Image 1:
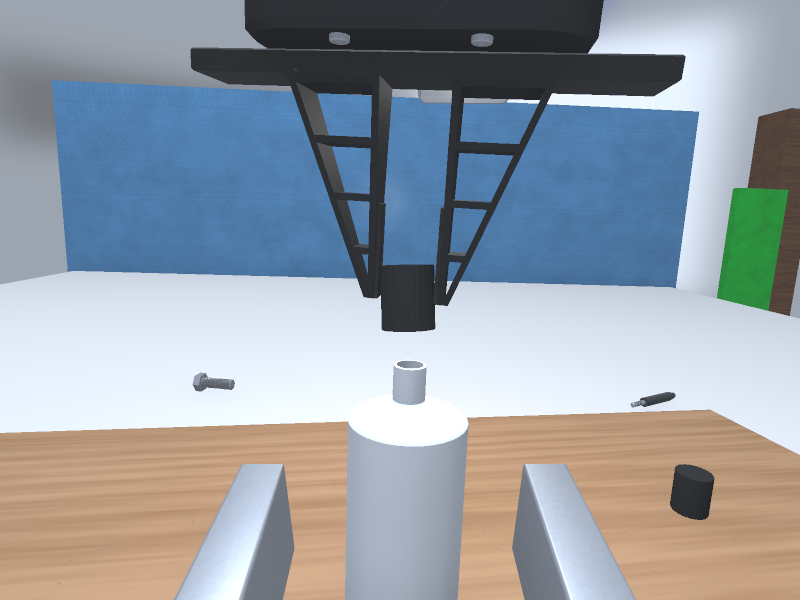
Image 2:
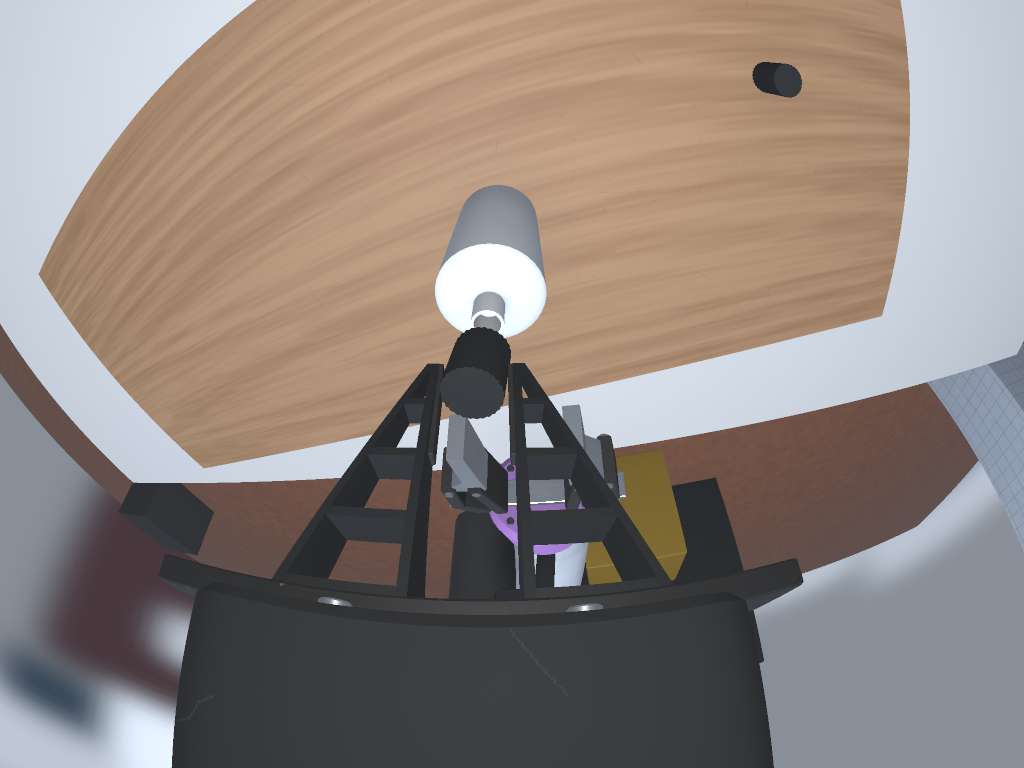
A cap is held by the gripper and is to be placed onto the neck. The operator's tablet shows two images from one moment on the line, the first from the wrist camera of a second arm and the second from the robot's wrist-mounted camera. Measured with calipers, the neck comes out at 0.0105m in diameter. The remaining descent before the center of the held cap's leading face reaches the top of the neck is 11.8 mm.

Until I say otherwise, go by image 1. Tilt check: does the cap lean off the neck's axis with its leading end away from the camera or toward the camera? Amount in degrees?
Toward, 7 degrees
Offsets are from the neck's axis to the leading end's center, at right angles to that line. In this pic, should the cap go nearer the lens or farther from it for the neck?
Farther
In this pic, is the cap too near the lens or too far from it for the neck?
Too near
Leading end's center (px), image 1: [408, 329]
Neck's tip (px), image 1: [410, 364]
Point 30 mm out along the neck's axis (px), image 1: [413, 270]
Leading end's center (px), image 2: [482, 352]
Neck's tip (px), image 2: [487, 324]
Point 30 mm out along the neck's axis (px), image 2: [480, 392]
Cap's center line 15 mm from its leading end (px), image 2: [474, 382]
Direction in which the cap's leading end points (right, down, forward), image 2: [0.08, -0.60, 0.80]
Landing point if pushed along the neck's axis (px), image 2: [485, 328]
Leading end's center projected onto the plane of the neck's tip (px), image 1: [407, 365]
